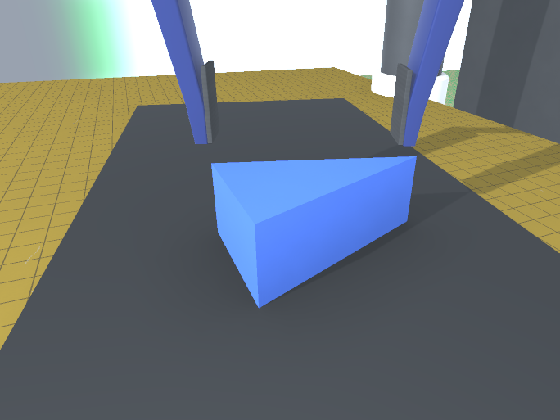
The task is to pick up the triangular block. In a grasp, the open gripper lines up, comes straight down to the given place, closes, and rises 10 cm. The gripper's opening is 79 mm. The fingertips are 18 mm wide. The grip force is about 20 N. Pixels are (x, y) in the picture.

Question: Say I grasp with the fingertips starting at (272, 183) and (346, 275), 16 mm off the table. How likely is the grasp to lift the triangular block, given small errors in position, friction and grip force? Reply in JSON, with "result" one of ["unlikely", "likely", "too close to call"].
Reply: {"result": "likely"}
